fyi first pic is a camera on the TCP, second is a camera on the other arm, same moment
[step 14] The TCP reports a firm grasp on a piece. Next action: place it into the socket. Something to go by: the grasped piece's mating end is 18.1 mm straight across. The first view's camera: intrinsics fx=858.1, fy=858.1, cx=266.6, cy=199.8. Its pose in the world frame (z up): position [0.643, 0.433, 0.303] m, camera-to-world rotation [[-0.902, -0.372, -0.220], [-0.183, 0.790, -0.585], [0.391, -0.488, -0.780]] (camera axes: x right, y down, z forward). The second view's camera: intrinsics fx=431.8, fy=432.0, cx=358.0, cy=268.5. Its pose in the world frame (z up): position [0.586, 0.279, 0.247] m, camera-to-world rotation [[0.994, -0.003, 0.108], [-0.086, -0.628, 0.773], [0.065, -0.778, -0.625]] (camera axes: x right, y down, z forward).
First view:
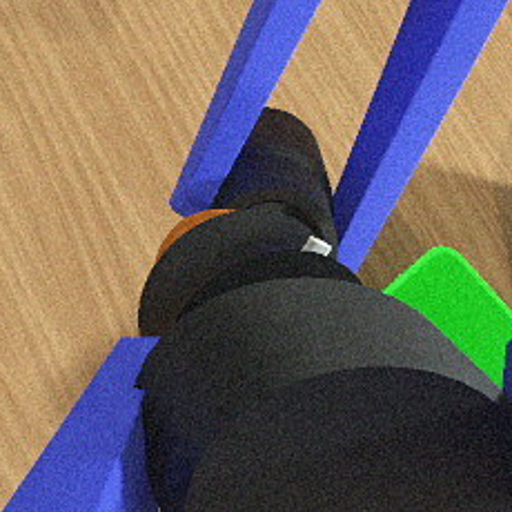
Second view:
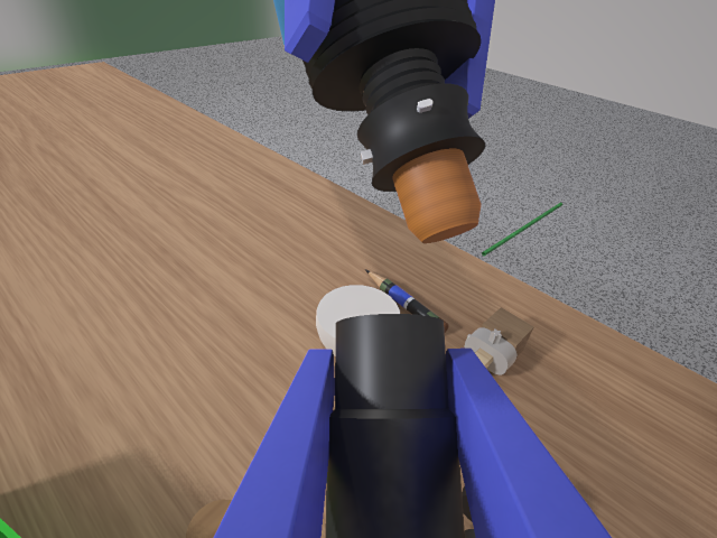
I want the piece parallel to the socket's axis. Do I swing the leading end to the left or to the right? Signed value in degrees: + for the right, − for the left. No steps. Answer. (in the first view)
18

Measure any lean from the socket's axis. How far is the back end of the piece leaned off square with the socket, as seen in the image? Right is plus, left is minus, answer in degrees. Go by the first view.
18°

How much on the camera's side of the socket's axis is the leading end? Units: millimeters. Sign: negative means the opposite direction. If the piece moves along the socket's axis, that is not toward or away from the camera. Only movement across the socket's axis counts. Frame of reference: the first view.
10.0

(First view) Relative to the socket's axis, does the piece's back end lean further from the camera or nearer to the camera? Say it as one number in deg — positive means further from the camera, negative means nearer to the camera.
1
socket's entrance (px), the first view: (271, 250)
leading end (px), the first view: (204, 252)
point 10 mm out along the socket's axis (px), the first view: (273, 274)
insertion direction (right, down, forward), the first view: [-0.04, -0.37, 0.93]
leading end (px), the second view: (449, 233)
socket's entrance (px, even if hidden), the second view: (389, 324)
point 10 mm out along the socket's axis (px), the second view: (388, 282)
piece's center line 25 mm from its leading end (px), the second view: (418, 139)
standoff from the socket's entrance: 21.4 mm
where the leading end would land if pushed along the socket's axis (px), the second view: (455, 322)
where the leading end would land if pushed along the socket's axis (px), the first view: (208, 201)
